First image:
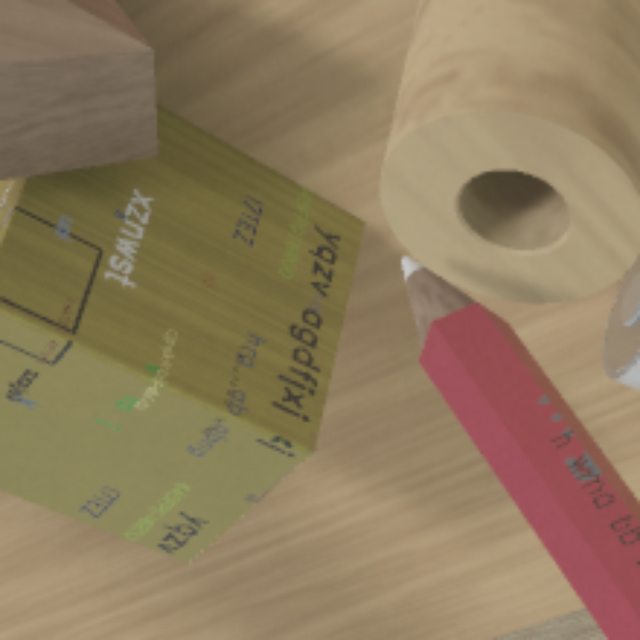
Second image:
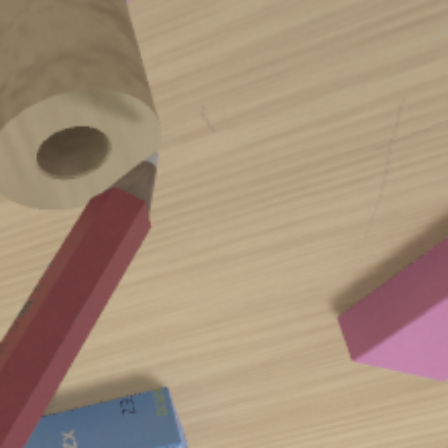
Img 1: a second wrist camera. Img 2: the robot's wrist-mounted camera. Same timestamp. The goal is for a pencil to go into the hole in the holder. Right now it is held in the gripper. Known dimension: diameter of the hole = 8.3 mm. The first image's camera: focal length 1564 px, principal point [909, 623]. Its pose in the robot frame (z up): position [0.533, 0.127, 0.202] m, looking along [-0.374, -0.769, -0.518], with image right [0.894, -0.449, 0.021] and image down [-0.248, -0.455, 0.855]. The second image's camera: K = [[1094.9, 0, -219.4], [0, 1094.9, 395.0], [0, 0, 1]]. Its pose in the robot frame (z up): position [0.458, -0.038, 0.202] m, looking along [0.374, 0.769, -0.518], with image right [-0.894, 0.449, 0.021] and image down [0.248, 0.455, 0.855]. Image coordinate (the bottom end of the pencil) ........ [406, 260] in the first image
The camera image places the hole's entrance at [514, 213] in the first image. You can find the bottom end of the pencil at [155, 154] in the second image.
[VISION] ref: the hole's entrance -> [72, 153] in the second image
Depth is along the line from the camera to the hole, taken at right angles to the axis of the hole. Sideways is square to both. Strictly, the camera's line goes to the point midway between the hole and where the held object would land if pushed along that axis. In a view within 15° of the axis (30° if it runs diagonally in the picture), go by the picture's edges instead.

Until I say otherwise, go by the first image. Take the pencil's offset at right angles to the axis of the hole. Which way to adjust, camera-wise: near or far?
Near.

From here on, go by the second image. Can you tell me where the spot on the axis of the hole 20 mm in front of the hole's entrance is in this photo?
[102, 291]

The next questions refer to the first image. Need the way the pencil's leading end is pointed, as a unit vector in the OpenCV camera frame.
[-0.56, -0.70, 0.43]

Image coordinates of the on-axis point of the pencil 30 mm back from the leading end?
[591, 522]

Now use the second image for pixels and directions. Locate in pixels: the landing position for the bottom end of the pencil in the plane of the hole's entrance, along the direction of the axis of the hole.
[151, 138]

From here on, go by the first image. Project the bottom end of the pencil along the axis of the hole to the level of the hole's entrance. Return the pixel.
[410, 236]

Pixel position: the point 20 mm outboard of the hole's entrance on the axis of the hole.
[483, 418]

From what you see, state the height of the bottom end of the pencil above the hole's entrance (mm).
2.5 mm

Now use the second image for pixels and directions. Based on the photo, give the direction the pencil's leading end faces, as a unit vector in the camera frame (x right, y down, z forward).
[0.53, -0.73, 0.43]

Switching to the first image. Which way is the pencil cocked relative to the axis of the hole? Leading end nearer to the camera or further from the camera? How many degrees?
further, 13°

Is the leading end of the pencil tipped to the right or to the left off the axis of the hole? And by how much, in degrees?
left, 31°

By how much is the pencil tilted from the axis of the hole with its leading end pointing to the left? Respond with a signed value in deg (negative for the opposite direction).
31

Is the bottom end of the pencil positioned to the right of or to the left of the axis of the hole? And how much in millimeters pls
left, 7.3 mm

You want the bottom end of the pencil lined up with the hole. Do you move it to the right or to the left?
right

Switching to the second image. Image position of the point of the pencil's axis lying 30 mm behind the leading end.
[43, 340]
